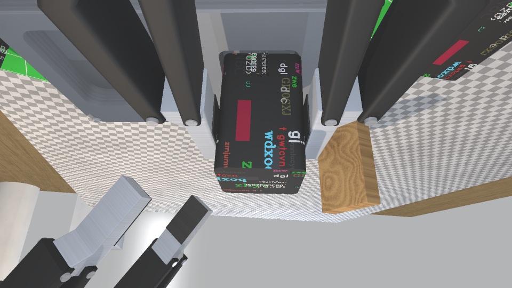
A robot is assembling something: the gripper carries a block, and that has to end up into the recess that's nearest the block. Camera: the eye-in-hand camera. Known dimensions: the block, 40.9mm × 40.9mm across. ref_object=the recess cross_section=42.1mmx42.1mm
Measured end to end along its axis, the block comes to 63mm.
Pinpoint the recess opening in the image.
(258, 75)
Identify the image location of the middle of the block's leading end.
(262, 77)
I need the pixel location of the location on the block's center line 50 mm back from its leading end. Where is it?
(260, 158)
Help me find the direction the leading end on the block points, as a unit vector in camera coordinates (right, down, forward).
[0.03, -0.91, 0.41]
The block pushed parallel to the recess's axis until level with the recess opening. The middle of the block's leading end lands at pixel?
(262, 76)
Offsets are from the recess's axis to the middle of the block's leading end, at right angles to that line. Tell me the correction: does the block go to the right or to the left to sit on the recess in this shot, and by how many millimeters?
To the left, 2.0 millimeters
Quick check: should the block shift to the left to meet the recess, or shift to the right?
It should shift to the left.
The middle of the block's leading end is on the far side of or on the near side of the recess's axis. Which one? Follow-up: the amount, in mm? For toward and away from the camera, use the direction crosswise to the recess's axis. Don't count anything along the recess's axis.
far side, 1.0 mm
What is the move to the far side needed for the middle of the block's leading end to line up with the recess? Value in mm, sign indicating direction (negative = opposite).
-1.0
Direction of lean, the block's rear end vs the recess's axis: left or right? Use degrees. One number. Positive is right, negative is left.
-1
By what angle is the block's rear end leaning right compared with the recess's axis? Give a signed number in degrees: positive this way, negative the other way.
-1
